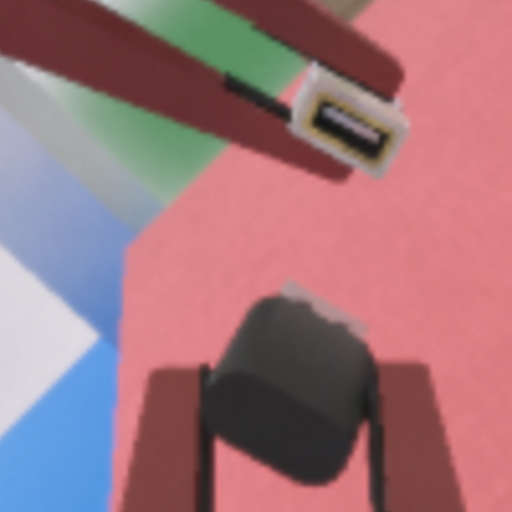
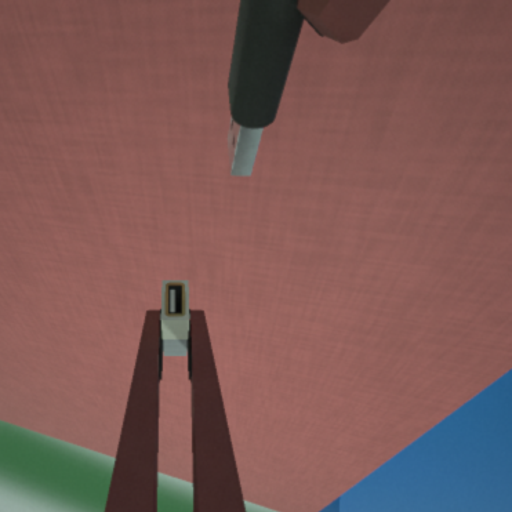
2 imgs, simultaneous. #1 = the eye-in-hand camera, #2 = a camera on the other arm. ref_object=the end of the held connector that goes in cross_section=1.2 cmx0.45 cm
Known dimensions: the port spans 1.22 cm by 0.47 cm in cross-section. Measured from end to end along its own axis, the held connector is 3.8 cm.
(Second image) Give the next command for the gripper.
Swing the held connector's back end 6 degrees away from the camera, pivoting on its tip. Shift the held connector 13.8 mm left and 4.3 mm toward the camera. Then push it straight in.

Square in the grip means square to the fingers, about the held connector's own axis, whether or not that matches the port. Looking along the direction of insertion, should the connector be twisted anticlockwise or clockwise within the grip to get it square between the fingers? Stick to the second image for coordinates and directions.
anticlockwise

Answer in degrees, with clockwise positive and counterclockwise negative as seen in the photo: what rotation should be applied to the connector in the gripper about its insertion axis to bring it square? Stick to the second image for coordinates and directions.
-30°
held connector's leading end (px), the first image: [320, 316]
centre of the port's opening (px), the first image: [349, 130]
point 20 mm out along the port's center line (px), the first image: [351, 157]
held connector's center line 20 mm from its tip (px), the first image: [300, 368]
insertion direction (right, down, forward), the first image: [0.02, -0.39, 0.92]
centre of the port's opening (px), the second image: [175, 299]
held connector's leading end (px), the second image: [238, 157]
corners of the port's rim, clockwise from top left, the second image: [168, 285], [181, 285], [182, 314], [168, 314]
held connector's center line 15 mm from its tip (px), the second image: [253, 85]
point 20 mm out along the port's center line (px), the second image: [175, 258]
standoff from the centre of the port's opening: 49.2 mm
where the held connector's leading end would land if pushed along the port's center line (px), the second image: [216, 292]
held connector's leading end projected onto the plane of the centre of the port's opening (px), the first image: [322, 216]

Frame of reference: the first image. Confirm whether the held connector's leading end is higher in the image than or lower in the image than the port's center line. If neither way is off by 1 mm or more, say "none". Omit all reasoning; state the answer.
lower

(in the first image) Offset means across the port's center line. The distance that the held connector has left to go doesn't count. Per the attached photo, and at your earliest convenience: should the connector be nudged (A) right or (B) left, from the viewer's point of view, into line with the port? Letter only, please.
A

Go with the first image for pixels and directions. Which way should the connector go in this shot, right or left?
It should go right.
